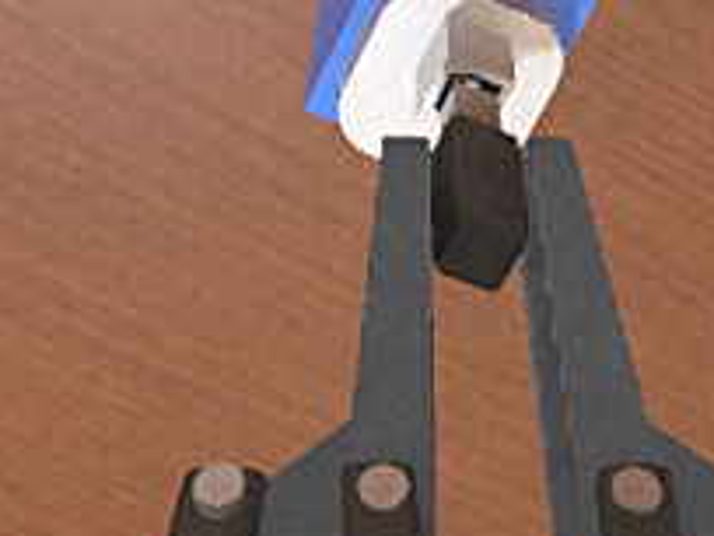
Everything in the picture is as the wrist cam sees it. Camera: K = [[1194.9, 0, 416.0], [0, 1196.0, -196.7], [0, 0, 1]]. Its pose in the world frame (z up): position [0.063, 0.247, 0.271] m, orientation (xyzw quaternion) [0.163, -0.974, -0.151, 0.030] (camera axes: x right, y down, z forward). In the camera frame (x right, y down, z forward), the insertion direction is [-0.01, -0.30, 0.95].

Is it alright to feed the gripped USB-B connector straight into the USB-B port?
Yes. It's lined up and straight, so slide it straight in.
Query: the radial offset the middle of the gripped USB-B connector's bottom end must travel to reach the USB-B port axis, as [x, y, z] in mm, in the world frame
[0.0, 0.1, 0.0]
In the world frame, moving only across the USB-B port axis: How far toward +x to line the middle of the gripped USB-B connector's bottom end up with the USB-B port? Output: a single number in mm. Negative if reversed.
0.0
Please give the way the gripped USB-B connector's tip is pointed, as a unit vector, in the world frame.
[0.01, 0.00, -1.00]
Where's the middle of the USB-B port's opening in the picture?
(465, 100)
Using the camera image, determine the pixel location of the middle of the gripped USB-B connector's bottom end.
(466, 107)
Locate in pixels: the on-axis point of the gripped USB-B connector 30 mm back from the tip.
(478, 230)
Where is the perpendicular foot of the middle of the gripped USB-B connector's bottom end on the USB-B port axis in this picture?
(466, 108)
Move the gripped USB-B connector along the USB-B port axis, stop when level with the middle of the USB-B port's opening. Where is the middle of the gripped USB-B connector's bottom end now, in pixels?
(466, 100)
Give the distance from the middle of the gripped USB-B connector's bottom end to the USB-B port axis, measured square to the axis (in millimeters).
0.1 mm
